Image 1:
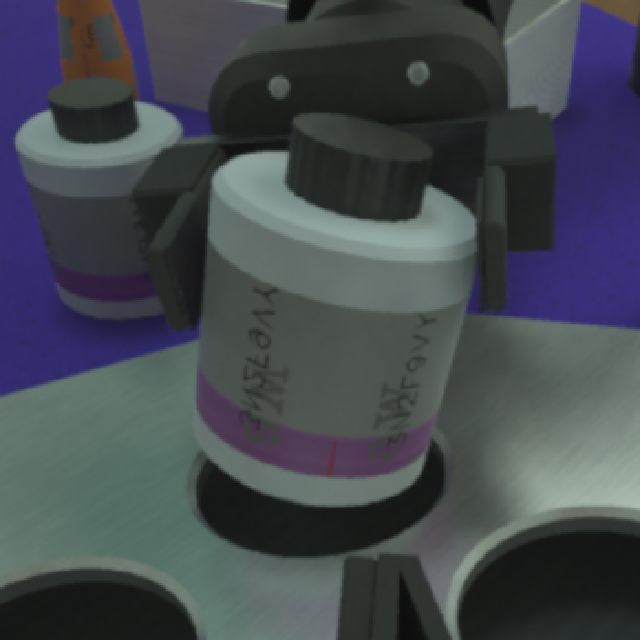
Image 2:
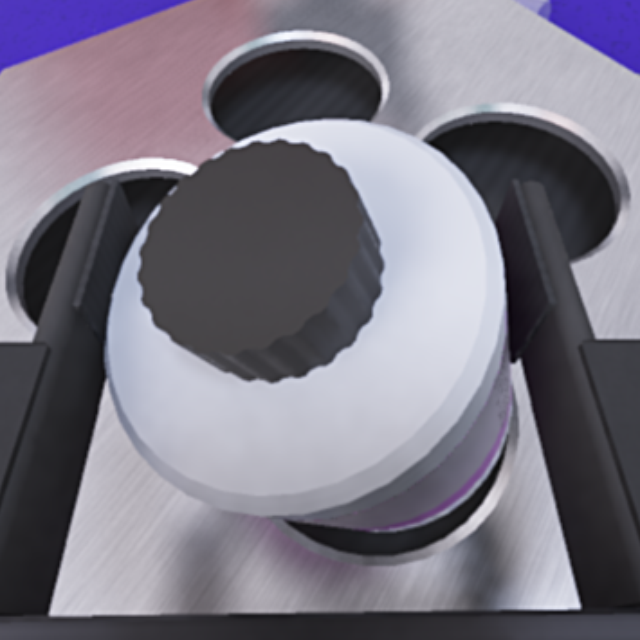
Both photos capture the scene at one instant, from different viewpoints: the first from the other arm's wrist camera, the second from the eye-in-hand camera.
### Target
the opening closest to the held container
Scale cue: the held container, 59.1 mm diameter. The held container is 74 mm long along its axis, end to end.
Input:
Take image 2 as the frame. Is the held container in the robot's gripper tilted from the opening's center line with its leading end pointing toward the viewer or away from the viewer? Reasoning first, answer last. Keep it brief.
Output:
Leading end at (378, 387)
50 mm back along its center line: (308, 308)
If it were straight, that would be at (388, 270)
The difference has a component of 37.7 px toward the viewer
At about 5.48 px/mm, that's 37.7 / 5.48 = 6.9 mm
Its tail end leans asin(6.9 / 50) = 8° that way, so its leading end points away from the viewer
Answer: away
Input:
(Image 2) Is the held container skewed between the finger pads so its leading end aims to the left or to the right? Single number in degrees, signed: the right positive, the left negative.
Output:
+18
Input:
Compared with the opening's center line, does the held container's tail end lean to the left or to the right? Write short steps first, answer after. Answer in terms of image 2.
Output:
Leading end at (378, 387)
50 mm back along its center line: (308, 308)
If it were straight, that would be at (388, 270)
The difference has a component of 76.3 px to the left
At about 6.32 px/mm, that's 76.3 / 6.32 = 12.1 mm
Its tail end leans asin(12.1 / 50) = 14° that way, so its leading end points to the right
Answer: left
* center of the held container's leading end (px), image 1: (310, 442)
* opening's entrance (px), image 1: (320, 467)
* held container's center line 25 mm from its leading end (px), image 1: (325, 353)
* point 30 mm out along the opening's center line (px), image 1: (305, 366)
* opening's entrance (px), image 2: (370, 398)
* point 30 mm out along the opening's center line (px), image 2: (373, 345)
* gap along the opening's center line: 7.8 mm
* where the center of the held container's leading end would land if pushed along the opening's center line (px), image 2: (377, 398)
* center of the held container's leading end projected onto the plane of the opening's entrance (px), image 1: (313, 467)
